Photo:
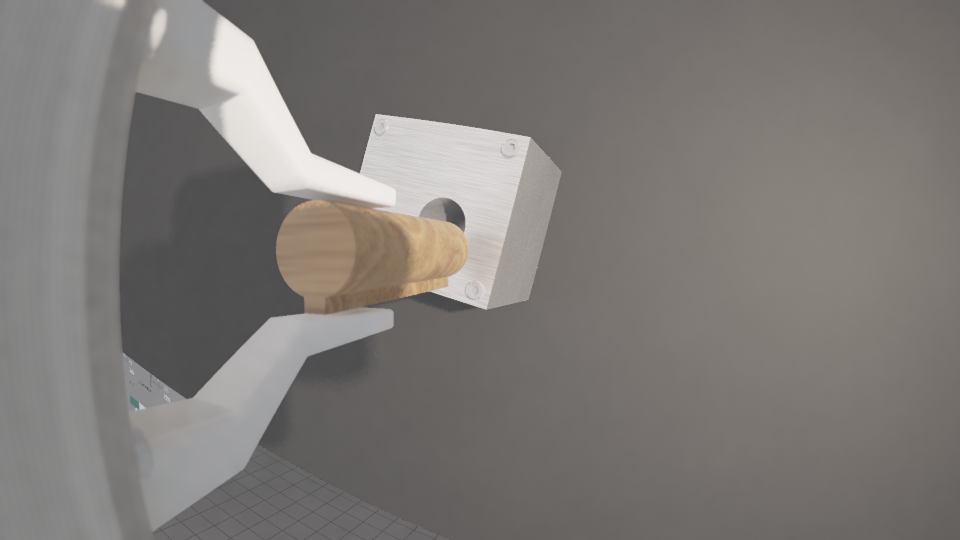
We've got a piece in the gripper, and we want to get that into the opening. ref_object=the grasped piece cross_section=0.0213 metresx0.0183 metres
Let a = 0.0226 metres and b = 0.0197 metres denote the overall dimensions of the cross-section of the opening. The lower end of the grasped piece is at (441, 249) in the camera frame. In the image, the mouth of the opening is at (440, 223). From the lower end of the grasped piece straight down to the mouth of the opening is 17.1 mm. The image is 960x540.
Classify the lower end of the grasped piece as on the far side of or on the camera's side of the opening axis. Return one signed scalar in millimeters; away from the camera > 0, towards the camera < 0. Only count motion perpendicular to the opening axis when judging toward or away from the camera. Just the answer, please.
-10
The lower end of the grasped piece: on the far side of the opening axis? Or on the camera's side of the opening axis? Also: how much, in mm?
Camera's side, 10 mm
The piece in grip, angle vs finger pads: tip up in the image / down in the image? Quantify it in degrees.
Up, 2°
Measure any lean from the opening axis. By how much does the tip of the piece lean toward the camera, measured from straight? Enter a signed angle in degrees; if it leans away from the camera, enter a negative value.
-6°
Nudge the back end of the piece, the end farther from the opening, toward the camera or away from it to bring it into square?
Away from it
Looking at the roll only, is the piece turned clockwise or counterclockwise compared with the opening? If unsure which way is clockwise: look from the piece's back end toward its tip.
Counterclockwise
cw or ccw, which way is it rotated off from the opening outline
ccw
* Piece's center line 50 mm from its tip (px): (368, 249)
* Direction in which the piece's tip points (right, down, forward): [0.26, -0.05, 0.96]
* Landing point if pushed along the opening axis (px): (461, 251)
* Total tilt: 6°
